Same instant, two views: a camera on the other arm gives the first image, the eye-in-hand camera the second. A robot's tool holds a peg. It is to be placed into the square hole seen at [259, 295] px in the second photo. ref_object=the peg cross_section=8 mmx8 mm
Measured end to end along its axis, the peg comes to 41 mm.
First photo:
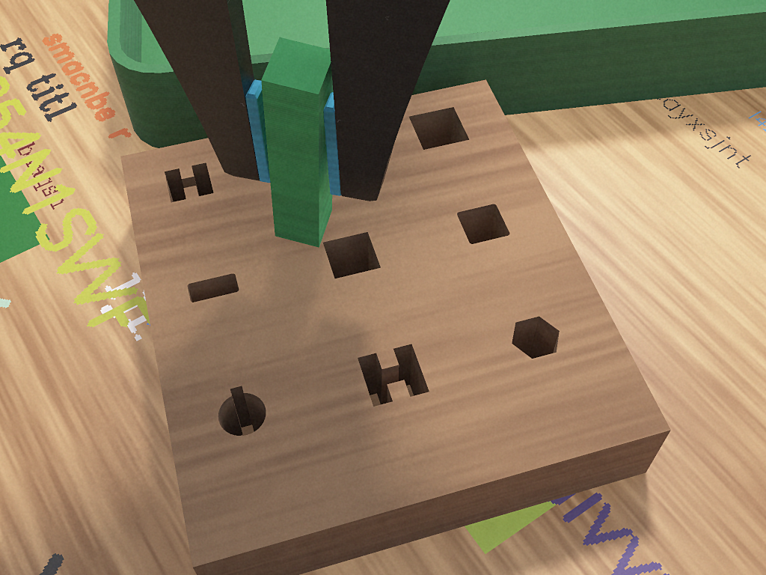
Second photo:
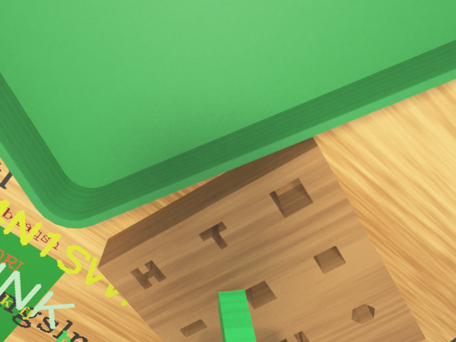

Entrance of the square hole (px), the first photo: (351, 254)
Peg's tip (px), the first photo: (303, 223)
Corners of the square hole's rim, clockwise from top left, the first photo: (322, 242), (367, 231), (380, 267), (334, 278)
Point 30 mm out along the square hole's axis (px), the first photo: (345, 135)
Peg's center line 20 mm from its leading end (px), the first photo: (301, 156)
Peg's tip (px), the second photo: (231, 300)
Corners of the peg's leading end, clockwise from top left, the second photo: (218, 292), (244, 289), (243, 308), (218, 310)
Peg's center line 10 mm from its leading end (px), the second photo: (236, 326)
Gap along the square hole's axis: 4 mm
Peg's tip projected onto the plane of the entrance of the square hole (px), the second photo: (230, 291)
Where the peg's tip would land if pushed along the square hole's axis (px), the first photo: (305, 237)
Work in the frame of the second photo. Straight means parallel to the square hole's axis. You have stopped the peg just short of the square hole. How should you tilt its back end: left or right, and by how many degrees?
Left, 5°
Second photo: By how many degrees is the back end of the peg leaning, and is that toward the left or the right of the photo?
5°, toward the right.
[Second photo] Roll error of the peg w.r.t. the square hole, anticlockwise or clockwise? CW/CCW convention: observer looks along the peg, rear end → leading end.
Clockwise
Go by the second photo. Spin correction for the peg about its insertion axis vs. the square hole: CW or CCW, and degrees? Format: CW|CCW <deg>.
CCW 31
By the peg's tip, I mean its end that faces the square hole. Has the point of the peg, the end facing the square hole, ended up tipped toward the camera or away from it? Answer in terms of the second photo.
Toward the camera
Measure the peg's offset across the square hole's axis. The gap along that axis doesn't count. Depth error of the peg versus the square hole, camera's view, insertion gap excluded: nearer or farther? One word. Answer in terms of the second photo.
nearer
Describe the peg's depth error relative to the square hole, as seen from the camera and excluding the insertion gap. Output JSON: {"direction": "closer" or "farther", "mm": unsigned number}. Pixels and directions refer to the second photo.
{"direction": "closer", "mm": 3}
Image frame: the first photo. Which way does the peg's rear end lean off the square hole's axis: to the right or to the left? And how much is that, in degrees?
3 degrees right
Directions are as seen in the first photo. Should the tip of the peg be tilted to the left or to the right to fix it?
The tip should be tilted to the right.
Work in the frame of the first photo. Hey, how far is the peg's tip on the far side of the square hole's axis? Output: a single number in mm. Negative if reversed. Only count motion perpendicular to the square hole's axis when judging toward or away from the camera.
5
